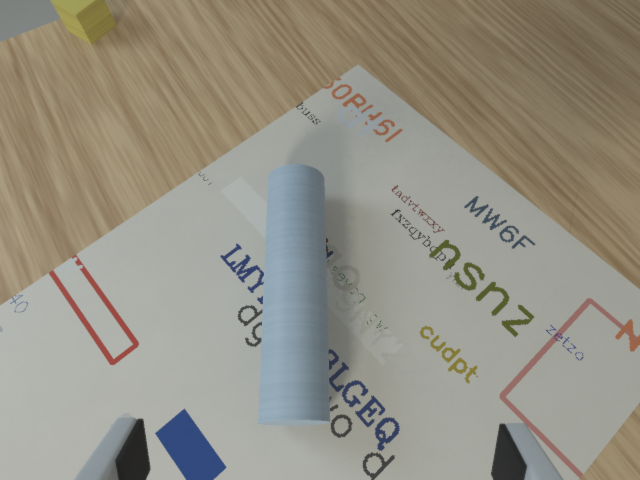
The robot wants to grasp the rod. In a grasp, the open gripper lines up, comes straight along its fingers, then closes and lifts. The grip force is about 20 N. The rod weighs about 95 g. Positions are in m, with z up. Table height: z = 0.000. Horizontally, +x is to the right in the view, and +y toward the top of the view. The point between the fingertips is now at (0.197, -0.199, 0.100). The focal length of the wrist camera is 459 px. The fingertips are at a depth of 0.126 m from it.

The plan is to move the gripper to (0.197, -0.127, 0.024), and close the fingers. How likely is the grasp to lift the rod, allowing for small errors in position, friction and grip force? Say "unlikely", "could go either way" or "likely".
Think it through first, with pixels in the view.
Open fingertips: (224, 290) and (418, 292)
Their height above the table: 0.024 m
Way in: clear.
The fingers overlap it by 0.020 m from their tips.
Width at the pads: 0.031 m
Once gripped, the pads press on it about 5° from head-on.
Weight: about 95 g
Center of mass: (295, 287)
The pads can hold that.
Answer: likely
